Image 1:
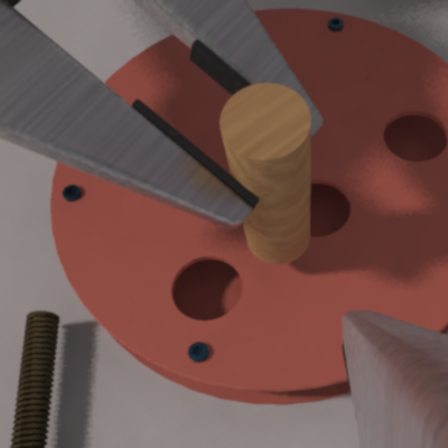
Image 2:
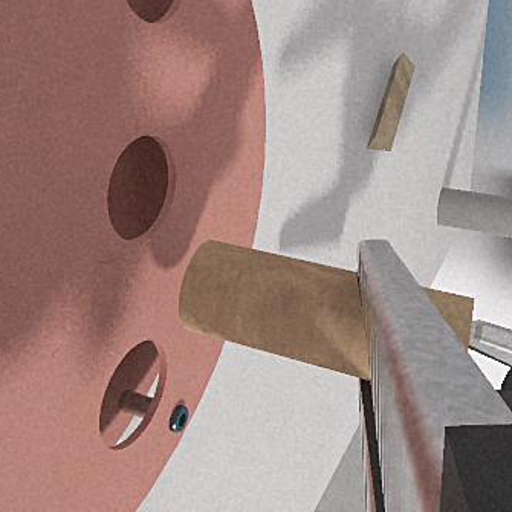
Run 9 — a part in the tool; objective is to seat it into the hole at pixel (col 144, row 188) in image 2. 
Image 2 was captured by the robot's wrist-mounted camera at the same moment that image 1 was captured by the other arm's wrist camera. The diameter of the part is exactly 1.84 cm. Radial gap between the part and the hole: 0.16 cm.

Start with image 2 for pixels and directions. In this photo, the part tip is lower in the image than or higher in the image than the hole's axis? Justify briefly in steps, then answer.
Tip at (201, 284), hole at (144, 188)
Gap along the axis ≈ 11.1 mm
Pushed straight in, it lands at (157, 273)
Its miss has a component of 81.2 px down in the image
Scale that way ≈ 4.96 px/mm
Offset = 81.2 / 4.96 = 16.4 mm
Answer: Lower
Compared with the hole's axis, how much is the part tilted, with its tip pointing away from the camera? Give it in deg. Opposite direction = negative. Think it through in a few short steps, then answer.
Tip at (201, 284)
30 mm back along its center line: (342, 319)
If it were straight, that would be at (339, 316)
The difference has a component of 3.9 px away from the camera
At about 1.48 px/mm, that's 3.9 / 1.48 = 2.6 mm
Its back end leans asin(2.6 / 30) = 5° that way, so its tip points towards the camera
Answer: -5
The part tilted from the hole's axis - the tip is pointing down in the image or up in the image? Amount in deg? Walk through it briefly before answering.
Tip at (201, 284)
30 mm back along its center line: (342, 319)
If it were straight, that would be at (339, 316)
The difference has a component of 3.1 px down in the image
At about 5.55 px/mm, that's 3.1 / 5.55 = 0.6 mm
Its back end leans asin(0.6 / 30) = 1° that way, so its tip points up in the image
Answer: 1° up
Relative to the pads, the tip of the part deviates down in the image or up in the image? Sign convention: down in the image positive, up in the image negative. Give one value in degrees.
-4
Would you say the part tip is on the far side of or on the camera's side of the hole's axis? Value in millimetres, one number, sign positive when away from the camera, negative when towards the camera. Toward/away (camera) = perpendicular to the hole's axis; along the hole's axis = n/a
11.6
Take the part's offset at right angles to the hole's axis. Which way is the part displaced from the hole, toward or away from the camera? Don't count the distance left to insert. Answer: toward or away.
away
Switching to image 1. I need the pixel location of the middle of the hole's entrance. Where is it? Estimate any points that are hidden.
(316, 207)
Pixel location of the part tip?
(278, 235)
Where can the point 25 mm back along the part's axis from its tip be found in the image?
(273, 191)
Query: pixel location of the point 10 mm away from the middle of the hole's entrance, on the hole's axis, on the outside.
(317, 189)
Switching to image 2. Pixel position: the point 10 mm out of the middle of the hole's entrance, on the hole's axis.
(186, 195)
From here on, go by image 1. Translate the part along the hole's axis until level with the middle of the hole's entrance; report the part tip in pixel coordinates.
(280, 253)
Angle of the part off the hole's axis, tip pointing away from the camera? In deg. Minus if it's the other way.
5
